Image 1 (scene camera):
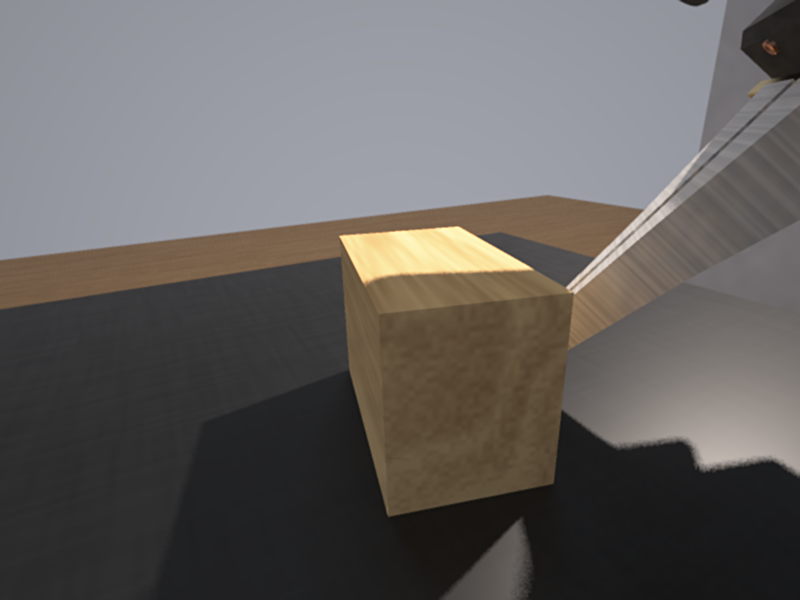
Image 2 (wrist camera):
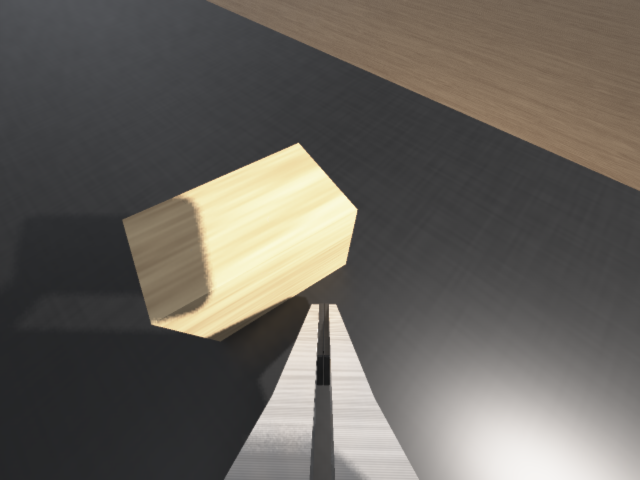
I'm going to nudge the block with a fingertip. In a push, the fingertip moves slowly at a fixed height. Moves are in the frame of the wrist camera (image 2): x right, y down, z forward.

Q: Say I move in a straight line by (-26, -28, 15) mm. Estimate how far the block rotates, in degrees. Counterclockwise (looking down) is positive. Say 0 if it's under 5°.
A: 10

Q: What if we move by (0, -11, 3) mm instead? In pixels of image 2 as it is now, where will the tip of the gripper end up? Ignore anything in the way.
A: (323, 290)

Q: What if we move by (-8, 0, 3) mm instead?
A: (307, 312)
